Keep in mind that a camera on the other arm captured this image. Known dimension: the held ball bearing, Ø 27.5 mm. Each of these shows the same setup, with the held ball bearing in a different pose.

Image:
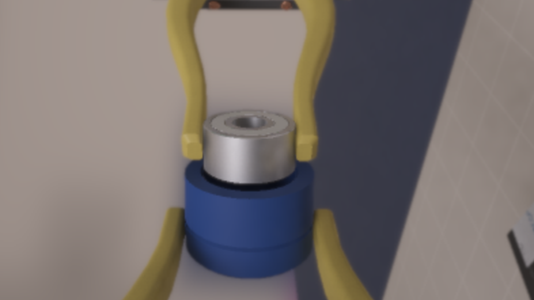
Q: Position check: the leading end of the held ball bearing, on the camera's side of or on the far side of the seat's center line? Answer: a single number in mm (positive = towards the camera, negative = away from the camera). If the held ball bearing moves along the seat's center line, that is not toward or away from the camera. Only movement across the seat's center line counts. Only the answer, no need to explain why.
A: 0.0
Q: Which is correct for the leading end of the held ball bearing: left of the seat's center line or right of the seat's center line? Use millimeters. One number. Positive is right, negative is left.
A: 0.0

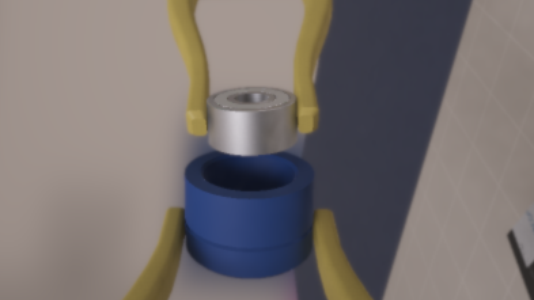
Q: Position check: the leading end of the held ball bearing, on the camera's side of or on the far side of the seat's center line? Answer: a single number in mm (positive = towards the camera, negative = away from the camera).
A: -5.5
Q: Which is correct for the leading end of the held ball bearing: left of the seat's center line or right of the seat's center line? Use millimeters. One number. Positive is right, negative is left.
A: 1.1

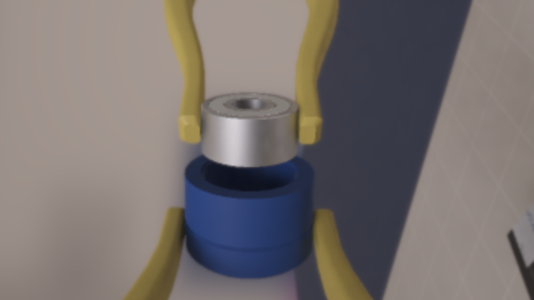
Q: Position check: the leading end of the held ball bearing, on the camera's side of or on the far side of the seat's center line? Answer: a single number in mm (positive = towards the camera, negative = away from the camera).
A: 6.4
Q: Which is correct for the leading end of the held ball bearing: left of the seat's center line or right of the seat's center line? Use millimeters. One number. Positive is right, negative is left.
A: 0.1

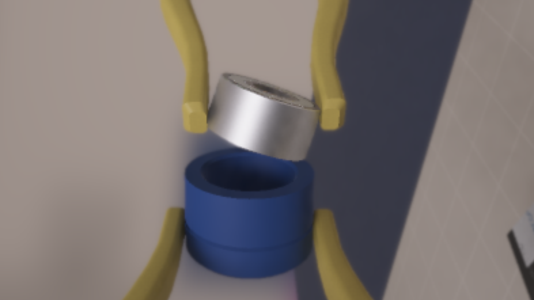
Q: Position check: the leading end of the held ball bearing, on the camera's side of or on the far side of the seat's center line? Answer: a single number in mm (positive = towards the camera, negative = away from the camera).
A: 20.0
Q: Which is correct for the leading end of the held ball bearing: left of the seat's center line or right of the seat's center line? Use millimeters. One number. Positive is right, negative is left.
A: 1.6

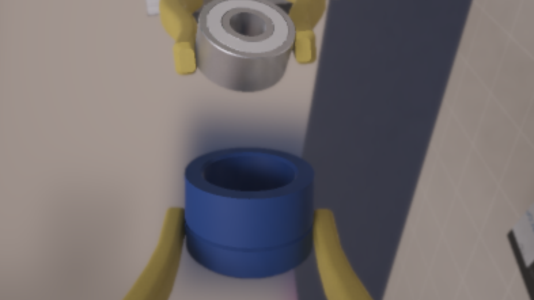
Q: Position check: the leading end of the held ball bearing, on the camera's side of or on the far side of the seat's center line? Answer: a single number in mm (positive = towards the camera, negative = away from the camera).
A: -2.0
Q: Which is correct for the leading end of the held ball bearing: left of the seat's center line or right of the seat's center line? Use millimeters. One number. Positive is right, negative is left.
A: -2.7

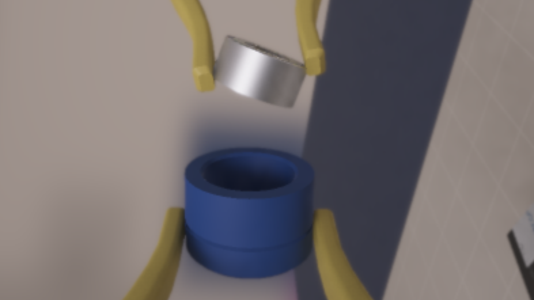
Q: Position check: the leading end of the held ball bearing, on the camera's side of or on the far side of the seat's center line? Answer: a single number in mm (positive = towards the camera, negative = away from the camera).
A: -9.0
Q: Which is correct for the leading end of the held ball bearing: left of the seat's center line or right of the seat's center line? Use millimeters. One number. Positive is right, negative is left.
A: 0.7

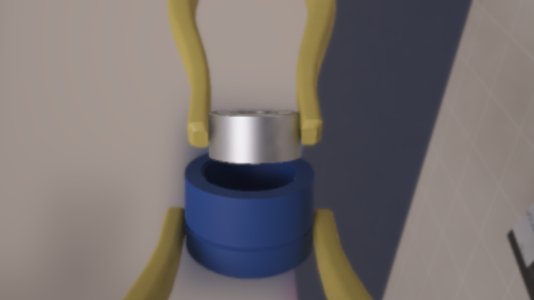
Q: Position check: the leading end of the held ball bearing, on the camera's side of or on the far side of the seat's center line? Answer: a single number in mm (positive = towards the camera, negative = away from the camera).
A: -1.7
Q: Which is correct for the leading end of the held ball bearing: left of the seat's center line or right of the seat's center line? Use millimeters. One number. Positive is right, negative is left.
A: 1.6

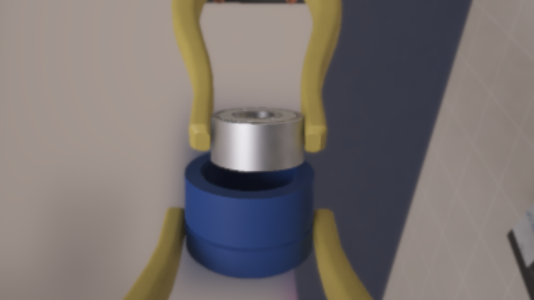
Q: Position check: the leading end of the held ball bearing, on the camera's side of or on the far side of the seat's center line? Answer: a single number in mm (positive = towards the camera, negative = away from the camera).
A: 1.4
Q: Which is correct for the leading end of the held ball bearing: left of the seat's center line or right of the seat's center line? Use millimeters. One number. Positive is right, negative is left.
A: 2.4
